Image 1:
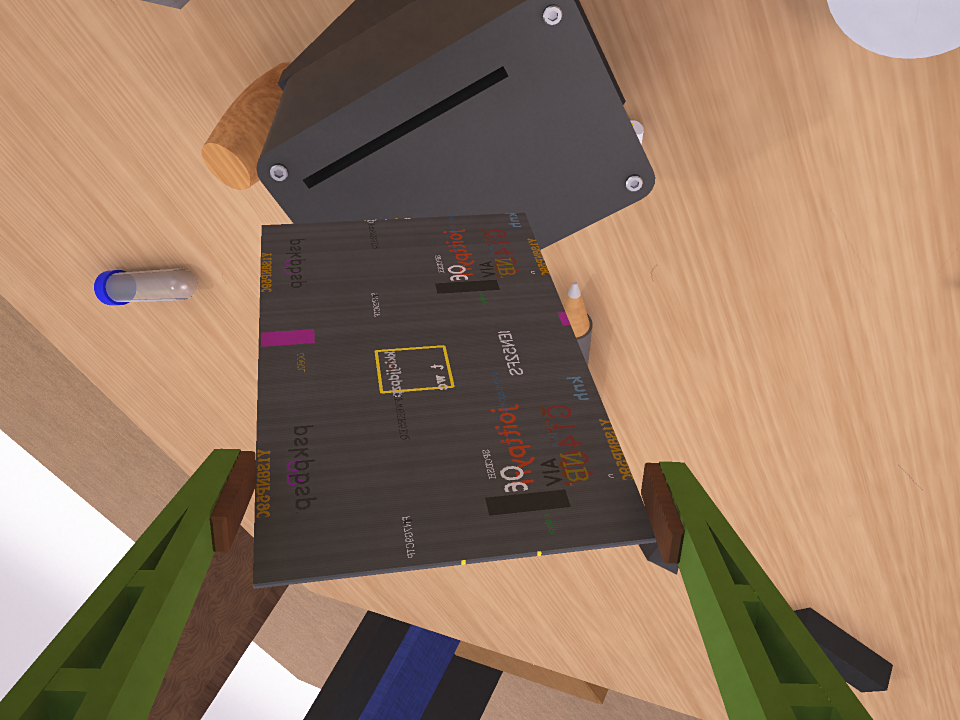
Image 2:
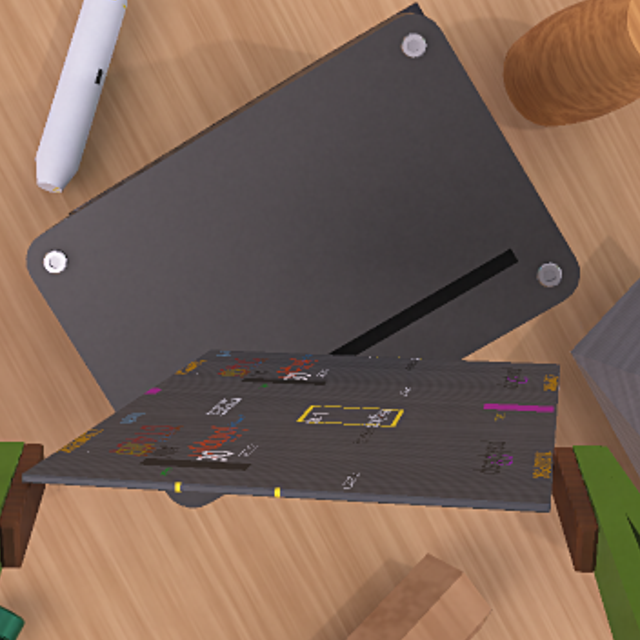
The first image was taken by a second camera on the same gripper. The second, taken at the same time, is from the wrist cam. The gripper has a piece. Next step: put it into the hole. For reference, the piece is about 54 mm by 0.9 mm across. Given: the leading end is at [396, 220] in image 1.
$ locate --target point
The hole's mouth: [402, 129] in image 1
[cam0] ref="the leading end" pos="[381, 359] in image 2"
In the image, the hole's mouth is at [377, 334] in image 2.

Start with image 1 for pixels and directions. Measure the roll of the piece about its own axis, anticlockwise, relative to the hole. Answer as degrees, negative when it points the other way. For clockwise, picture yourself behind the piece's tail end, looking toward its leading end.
-31
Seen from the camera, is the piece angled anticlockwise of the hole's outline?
No
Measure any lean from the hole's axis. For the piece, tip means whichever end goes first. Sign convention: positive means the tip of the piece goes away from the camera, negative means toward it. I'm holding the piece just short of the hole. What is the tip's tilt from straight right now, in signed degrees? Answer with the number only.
-3
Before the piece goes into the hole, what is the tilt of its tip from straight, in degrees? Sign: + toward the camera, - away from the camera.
+3°
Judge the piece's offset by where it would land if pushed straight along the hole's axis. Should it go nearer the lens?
Yes
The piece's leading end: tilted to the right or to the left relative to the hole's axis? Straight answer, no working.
left
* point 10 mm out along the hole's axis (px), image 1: [401, 146]
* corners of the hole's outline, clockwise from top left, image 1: [302, 179], [503, 65], [508, 76], [308, 188]
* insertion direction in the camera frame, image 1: [-0.05, -0.60, 0.80]
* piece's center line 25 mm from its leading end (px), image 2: [359, 387]
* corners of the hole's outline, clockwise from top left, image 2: [240, 404], [510, 248], [518, 261], [248, 417]
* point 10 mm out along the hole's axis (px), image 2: [377, 346]
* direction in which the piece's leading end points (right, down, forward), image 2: [0.19, -0.07, 0.98]
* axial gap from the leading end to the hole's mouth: 38 mm
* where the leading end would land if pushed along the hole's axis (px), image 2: [381, 312]
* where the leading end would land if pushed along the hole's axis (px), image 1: [400, 145]
